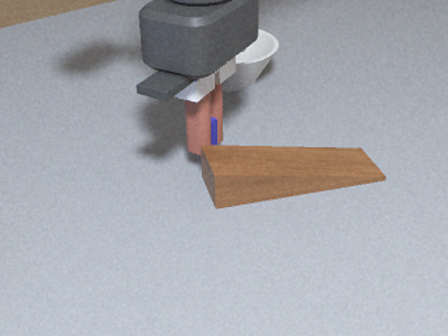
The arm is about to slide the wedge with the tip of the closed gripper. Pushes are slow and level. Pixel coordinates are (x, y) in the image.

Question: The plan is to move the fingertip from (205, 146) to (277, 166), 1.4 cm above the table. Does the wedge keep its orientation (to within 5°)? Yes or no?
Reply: No
